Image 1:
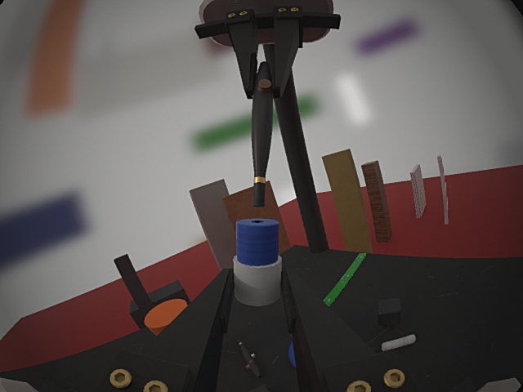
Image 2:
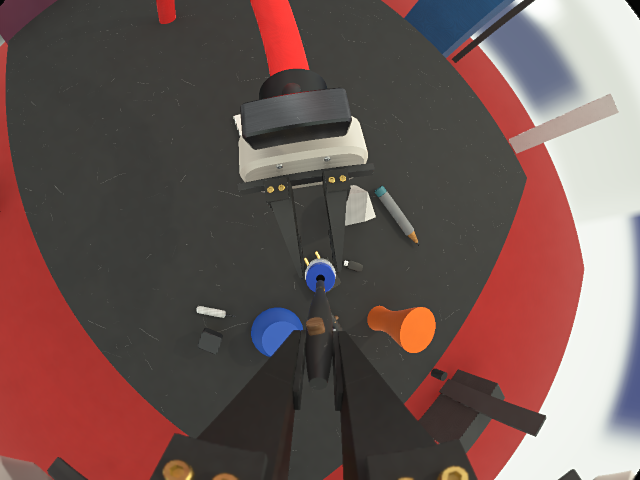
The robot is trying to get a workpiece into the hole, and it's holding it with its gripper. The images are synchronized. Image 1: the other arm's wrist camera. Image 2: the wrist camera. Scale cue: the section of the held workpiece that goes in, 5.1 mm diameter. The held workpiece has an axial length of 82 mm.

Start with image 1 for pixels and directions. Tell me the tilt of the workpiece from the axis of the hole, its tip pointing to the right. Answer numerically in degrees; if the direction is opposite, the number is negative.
-2

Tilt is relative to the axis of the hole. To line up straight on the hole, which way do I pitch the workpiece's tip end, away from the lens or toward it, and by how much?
Away from the lens, 12°

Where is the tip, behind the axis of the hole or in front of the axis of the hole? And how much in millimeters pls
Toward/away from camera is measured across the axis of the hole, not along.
behind, 2.1 mm
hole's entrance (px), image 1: [257, 221]
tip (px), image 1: [258, 206]
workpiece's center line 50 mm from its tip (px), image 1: [262, 107]
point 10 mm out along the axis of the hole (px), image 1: [257, 198]
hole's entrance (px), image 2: [320, 278]
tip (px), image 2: [320, 283]
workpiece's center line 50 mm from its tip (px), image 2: [319, 328]
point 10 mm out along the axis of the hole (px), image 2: [320, 281]
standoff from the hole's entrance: 6.3 mm
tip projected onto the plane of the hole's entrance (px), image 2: [320, 282]
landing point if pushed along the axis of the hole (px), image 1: [258, 220]

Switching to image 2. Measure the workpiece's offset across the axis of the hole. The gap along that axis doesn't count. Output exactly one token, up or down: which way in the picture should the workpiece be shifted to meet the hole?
up

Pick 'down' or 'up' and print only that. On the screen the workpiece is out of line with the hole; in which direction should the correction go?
up
